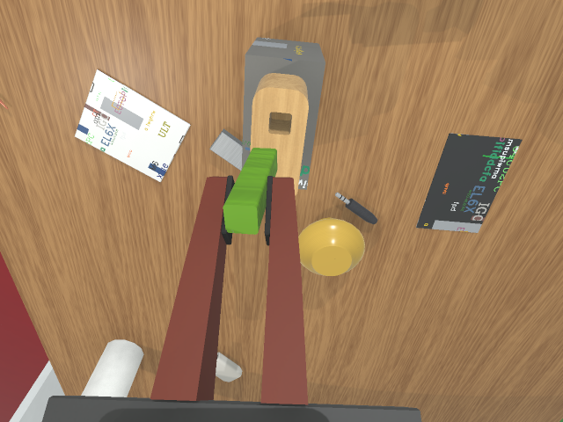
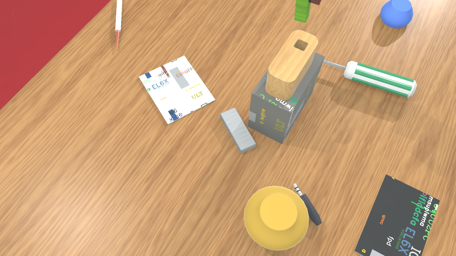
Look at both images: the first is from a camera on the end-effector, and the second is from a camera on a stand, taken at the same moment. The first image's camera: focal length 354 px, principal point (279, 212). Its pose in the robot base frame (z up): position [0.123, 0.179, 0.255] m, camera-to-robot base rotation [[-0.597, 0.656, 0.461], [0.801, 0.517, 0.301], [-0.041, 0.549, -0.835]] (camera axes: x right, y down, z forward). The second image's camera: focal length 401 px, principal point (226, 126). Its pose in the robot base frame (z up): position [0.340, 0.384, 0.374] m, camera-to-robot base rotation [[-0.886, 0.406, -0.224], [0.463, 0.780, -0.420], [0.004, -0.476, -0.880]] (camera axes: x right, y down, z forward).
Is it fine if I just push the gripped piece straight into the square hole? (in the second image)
Not yet. Tilt the gripped piece's back end 5° right, pivoting on its leading end. Turn it 6° clockwise, as seen from its back end. Move the gripped piece 0.5 cm right and 0.2 cm to the far side. Then guide it straight in.
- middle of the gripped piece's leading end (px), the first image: (264, 160)
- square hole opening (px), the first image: (280, 123)
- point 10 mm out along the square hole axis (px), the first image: (279, 131)
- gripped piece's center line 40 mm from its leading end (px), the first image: (242, 215)
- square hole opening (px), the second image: (301, 44)
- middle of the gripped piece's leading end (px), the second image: (301, 17)
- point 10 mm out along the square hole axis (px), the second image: (302, 37)
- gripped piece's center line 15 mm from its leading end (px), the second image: (303, 3)
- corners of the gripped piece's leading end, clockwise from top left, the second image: (297, 11), (309, 14), (305, 23), (293, 20)
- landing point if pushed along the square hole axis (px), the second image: (295, 45)
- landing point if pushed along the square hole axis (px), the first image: (270, 128)
